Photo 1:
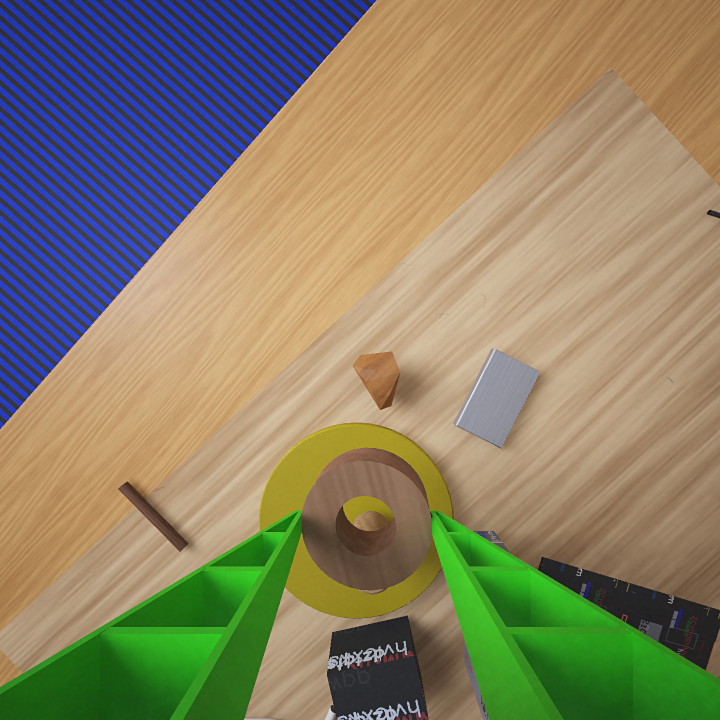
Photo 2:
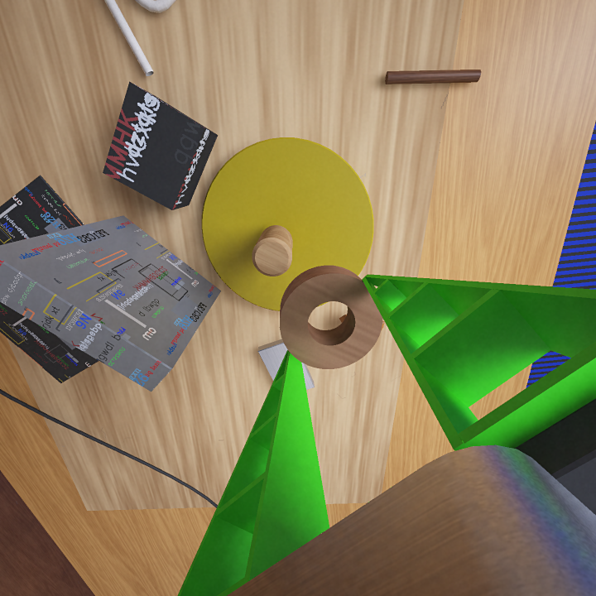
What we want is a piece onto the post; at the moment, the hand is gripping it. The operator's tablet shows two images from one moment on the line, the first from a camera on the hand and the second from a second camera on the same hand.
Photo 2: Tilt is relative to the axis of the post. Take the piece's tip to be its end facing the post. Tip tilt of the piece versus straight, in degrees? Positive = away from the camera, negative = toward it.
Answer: +4.7°

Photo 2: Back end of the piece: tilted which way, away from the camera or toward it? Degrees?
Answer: Toward the camera, 4.7°

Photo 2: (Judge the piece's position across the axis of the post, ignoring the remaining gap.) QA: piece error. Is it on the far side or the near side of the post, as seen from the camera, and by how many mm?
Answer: Far side, 27 mm

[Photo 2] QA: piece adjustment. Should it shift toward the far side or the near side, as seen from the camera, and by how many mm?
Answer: Near side, 27 mm

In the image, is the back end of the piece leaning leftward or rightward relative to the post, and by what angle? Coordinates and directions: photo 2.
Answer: Rightward, 2.4°

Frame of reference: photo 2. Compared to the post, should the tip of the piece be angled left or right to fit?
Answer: Right.
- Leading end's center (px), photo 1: [369, 504]
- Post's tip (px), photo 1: [372, 573]
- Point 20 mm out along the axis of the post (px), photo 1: [372, 602]
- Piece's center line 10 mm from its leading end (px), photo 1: [367, 515]
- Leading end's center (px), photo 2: [326, 310]
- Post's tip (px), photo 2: [271, 258]
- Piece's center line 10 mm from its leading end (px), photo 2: [329, 317]
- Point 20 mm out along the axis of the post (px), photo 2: [268, 269]
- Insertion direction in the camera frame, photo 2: [-0.03, -0.40, 0.92]
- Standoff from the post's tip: 15 mm
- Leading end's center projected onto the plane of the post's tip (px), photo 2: [323, 300]
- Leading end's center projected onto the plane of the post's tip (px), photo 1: [369, 492]
